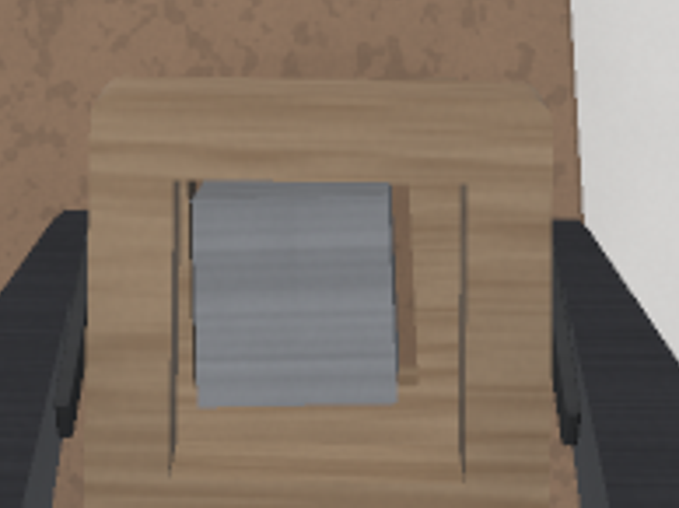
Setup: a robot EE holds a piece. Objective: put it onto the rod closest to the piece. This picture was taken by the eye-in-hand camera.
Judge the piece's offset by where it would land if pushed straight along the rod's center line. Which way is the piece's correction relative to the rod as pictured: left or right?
Left
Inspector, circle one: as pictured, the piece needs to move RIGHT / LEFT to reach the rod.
Left
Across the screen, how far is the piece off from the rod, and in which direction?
4.0 mm to the right
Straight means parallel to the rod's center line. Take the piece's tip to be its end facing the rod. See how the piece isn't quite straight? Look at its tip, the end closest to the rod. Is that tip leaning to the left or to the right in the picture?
Left
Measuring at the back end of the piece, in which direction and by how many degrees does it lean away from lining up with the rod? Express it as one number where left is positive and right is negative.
-3°
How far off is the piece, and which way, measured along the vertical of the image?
6.4 mm toward the top
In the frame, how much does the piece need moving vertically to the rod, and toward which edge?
6.4 mm, toward the bottom edge
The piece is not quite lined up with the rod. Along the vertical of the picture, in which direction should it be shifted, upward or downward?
Downward
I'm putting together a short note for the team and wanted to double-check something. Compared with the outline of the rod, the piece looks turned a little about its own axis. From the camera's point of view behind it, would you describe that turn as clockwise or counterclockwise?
Clockwise
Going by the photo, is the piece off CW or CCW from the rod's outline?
It's off 3° CW.
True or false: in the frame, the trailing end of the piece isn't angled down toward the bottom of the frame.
False
